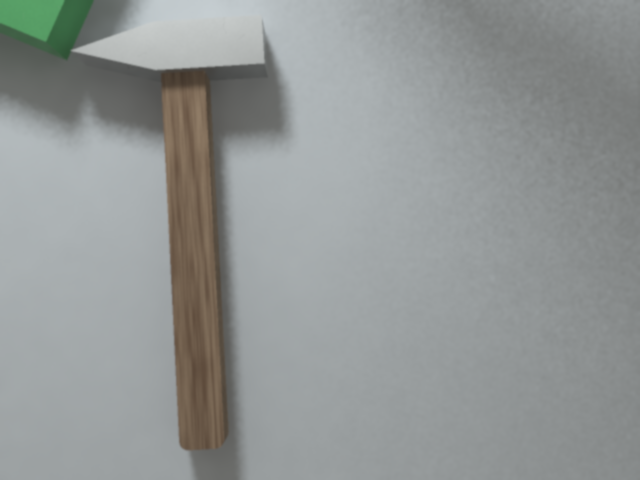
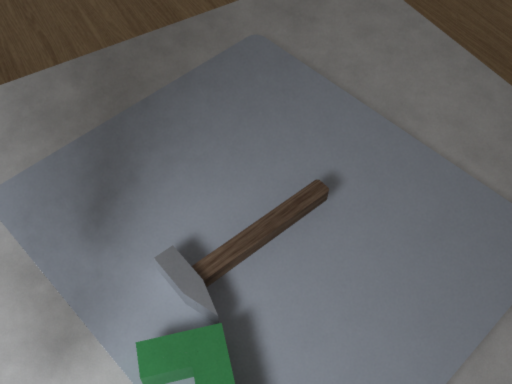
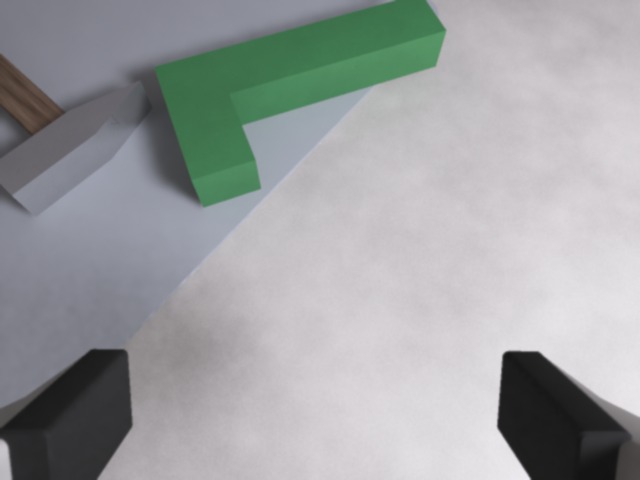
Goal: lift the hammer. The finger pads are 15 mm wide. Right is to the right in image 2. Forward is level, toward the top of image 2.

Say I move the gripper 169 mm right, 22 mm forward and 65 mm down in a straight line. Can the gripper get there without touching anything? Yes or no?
Yes
